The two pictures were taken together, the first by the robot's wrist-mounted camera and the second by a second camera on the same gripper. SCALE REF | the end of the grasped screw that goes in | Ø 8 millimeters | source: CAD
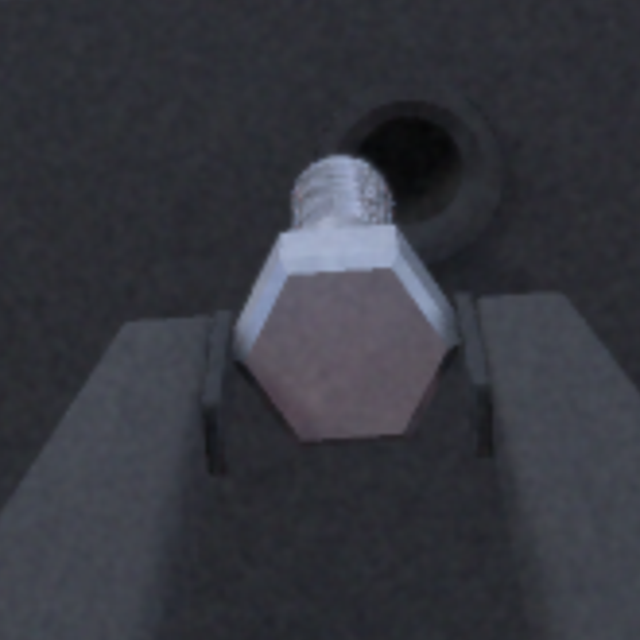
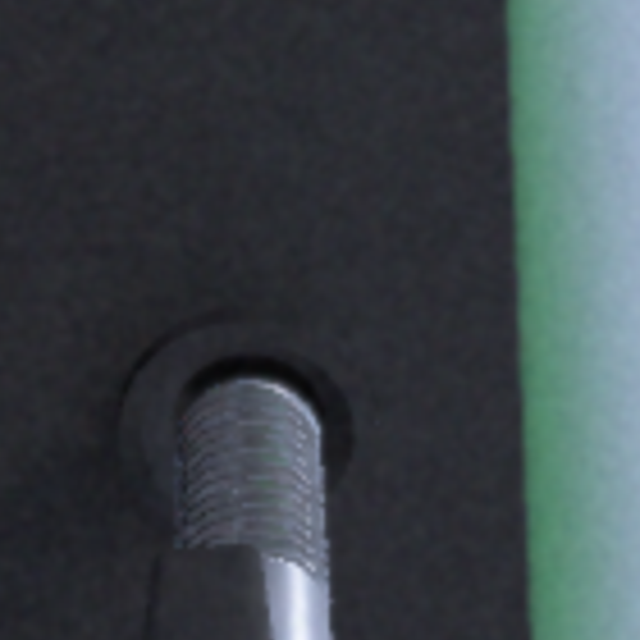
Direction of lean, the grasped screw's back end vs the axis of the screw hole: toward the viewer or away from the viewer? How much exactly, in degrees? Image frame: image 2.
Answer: 0 degrees
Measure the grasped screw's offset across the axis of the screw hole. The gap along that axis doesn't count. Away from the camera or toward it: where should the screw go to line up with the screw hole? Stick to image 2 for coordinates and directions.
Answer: Away from it
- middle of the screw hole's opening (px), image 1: [409, 176]
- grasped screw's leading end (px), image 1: [341, 204]
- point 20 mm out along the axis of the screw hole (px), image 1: [419, 246]
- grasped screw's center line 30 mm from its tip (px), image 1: [345, 331]
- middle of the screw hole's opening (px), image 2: [248, 437]
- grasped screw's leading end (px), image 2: [248, 439]
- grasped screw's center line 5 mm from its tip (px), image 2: [249, 490]
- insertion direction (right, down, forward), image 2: [-0.02, -0.68, 0.74]
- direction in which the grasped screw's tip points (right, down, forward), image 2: [-0.02, -0.68, 0.74]
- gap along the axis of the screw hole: 9 mm
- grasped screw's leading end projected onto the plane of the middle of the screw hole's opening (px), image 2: [247, 353]
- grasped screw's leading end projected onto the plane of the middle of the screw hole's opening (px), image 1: [340, 174]
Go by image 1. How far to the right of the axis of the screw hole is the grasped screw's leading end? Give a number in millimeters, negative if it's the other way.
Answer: -6
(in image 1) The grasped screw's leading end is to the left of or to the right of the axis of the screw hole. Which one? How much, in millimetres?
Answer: left, 6 mm
